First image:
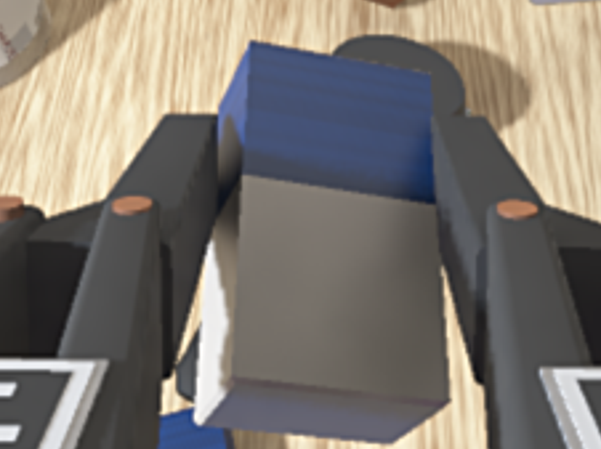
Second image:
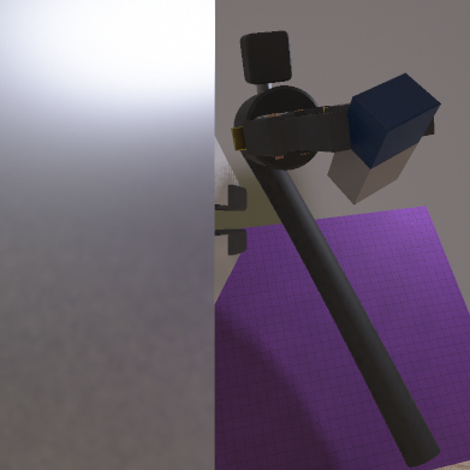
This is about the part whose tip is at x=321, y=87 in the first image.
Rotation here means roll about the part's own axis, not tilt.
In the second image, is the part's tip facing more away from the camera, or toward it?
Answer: Toward
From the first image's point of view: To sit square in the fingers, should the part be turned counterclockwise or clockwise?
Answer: Counterclockwise
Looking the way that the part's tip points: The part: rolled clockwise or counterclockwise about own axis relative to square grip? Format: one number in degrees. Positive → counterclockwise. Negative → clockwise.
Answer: -17.9
